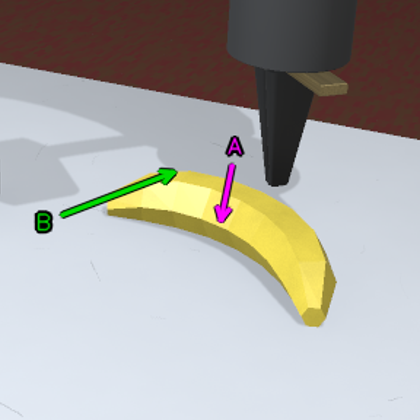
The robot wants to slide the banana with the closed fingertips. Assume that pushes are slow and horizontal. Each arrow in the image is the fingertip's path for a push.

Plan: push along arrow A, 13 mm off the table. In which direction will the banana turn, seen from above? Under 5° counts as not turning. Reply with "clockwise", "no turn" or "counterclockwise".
counterclockwise
